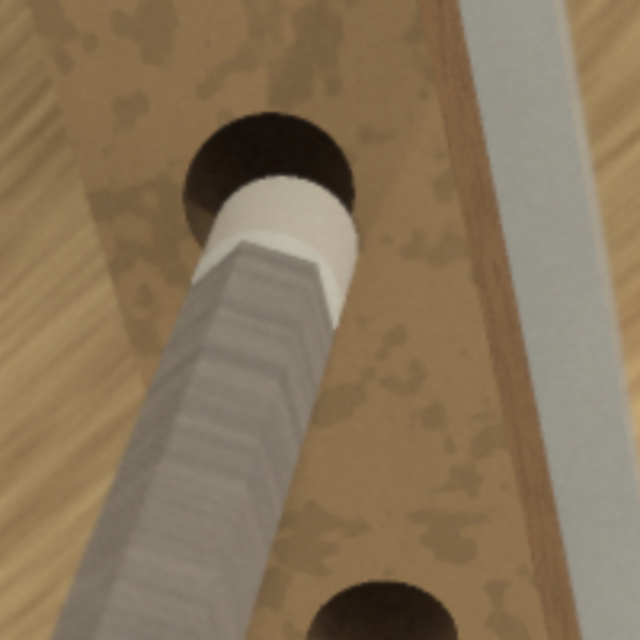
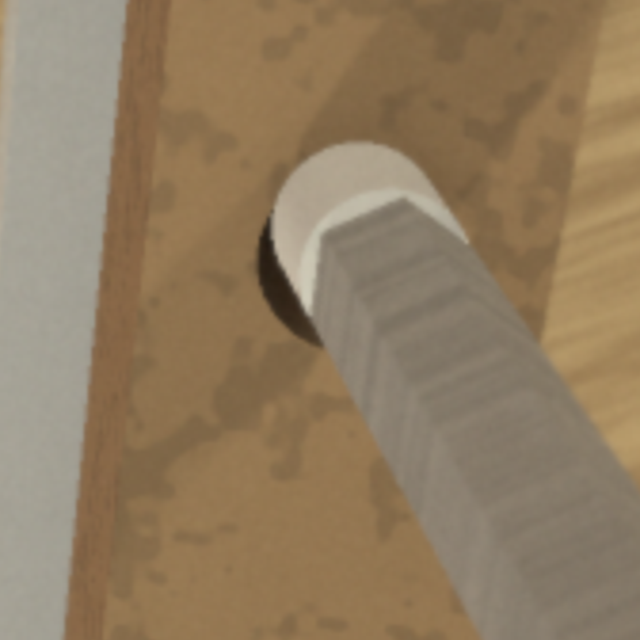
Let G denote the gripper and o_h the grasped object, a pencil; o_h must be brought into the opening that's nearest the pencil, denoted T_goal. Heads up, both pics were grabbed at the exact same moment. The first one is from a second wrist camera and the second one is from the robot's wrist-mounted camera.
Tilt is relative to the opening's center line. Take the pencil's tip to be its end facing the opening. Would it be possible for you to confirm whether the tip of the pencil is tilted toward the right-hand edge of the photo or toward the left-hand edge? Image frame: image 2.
It is tilted toward the left-hand edge.

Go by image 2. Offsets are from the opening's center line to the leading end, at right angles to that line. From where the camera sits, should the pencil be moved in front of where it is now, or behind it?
behind

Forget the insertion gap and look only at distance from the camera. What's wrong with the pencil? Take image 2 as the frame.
Too close to the camera.
